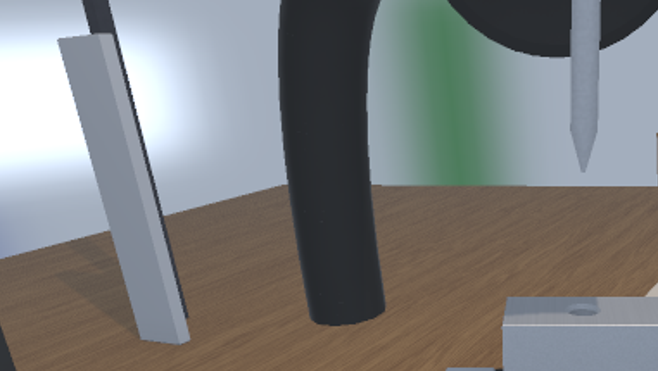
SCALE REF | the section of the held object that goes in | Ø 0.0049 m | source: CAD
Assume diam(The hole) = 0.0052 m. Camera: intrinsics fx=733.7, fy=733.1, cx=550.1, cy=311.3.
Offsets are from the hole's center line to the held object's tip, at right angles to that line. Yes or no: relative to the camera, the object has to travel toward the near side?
Yes
